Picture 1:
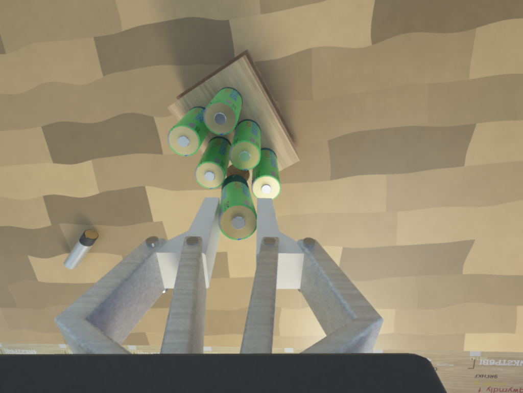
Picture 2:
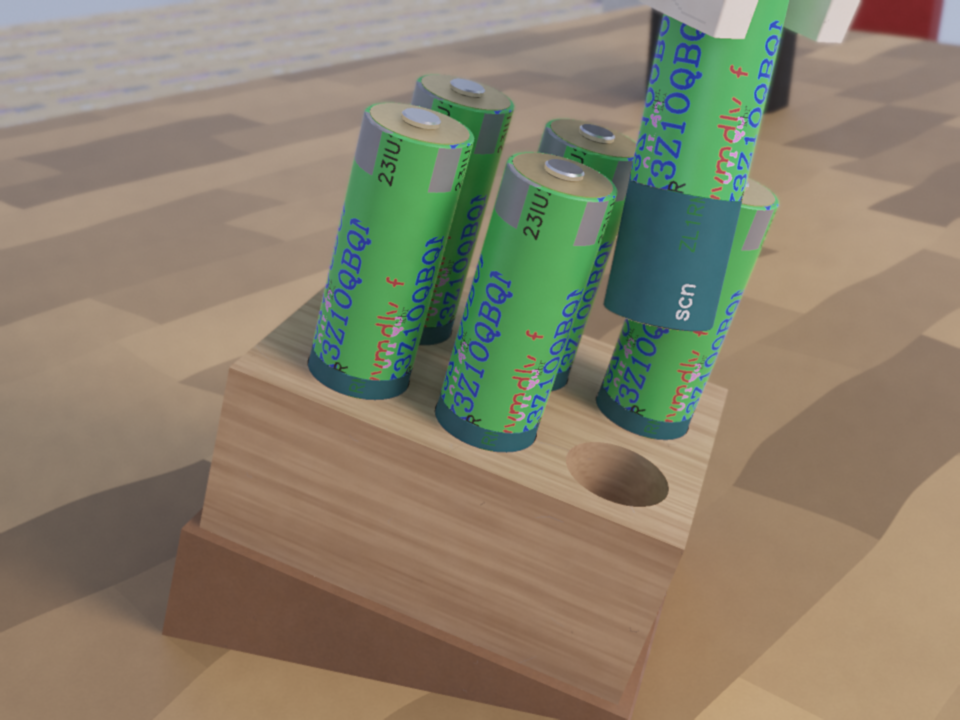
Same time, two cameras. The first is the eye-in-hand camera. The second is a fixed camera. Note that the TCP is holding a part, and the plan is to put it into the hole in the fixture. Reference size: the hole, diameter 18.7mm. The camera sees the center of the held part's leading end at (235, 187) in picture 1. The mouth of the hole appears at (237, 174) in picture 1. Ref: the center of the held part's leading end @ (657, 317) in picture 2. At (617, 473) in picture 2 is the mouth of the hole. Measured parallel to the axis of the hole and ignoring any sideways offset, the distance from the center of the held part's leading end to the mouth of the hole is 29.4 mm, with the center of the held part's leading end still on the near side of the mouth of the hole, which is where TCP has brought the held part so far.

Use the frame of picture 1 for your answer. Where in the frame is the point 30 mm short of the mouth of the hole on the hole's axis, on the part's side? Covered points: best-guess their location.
(234, 192)
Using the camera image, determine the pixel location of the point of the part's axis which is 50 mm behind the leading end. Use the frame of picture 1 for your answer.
(237, 211)
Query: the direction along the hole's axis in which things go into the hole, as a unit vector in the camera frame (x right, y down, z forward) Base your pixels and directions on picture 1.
[-0.01, -0.49, 0.87]
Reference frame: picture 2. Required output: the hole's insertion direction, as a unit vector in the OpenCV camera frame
[-0.25, 0.85, 0.47]
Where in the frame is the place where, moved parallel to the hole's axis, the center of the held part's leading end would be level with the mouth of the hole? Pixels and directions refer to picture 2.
(603, 461)
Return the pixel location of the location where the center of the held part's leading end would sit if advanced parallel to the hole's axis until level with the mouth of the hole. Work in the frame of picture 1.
(238, 169)
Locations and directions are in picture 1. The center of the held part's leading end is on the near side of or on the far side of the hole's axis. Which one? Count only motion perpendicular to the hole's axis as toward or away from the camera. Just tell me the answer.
Near side
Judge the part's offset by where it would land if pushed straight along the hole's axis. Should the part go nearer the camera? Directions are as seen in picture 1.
No
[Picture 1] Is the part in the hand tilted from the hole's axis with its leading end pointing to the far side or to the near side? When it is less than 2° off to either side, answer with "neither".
Far side
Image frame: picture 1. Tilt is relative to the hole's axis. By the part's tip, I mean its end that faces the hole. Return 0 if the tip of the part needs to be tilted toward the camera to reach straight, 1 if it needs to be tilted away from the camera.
0
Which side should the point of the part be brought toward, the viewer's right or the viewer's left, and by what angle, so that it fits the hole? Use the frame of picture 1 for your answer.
The viewer's right, 4°
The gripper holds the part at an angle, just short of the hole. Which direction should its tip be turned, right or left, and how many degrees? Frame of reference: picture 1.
Right, 4 degrees
